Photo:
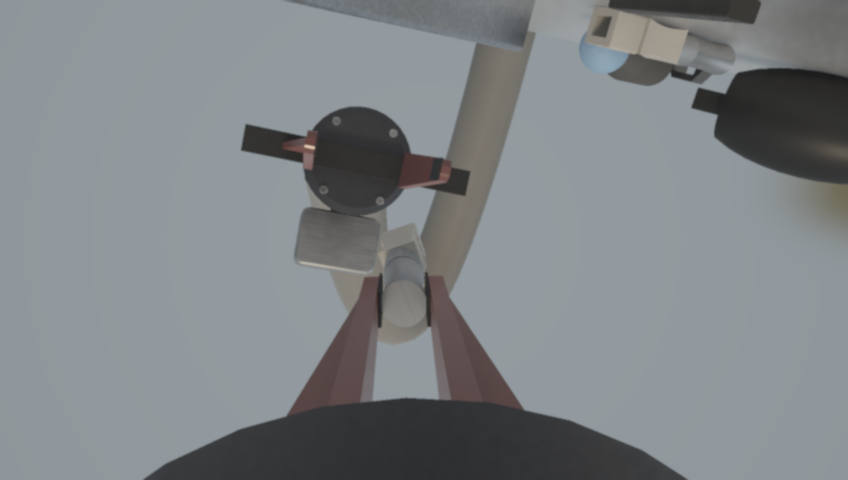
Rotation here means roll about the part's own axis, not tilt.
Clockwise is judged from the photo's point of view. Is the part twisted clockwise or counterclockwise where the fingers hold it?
counterclockwise

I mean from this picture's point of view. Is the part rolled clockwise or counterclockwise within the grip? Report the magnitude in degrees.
18° counterclockwise
